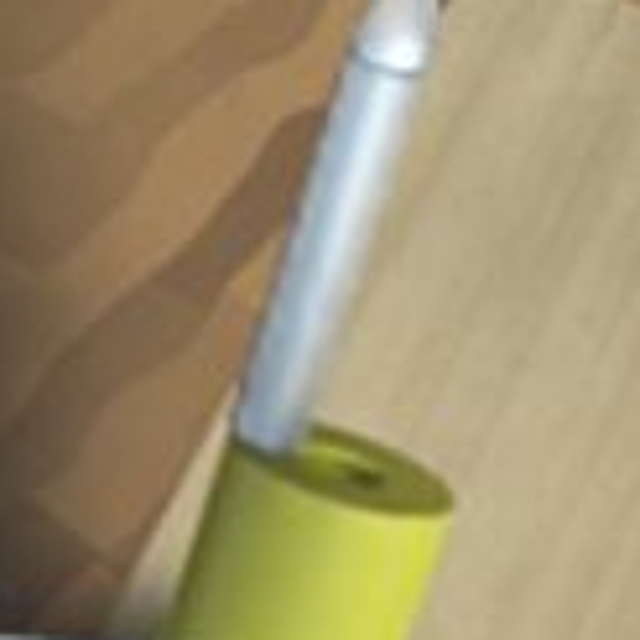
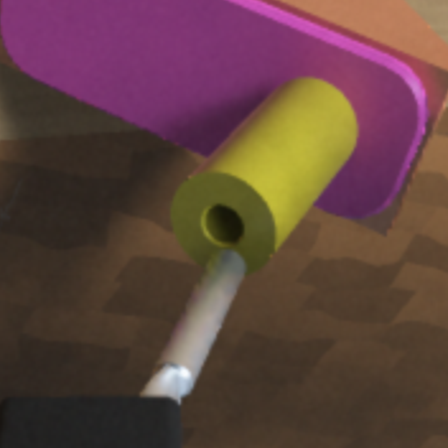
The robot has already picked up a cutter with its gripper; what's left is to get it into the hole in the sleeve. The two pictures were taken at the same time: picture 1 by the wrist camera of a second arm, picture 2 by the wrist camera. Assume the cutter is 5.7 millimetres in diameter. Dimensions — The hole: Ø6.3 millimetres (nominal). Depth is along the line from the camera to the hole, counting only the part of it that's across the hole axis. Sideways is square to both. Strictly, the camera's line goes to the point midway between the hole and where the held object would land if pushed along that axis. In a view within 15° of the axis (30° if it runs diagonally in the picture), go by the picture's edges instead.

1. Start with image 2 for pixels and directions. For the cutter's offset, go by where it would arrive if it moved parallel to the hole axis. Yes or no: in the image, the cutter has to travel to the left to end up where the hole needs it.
Yes
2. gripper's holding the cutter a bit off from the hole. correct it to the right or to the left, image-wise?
to the left
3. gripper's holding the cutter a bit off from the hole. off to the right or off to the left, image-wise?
to the right
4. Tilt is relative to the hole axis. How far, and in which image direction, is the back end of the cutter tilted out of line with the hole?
8° to the right
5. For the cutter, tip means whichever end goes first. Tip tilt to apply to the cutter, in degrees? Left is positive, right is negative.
-8°
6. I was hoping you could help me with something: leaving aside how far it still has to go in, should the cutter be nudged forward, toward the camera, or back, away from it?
forward
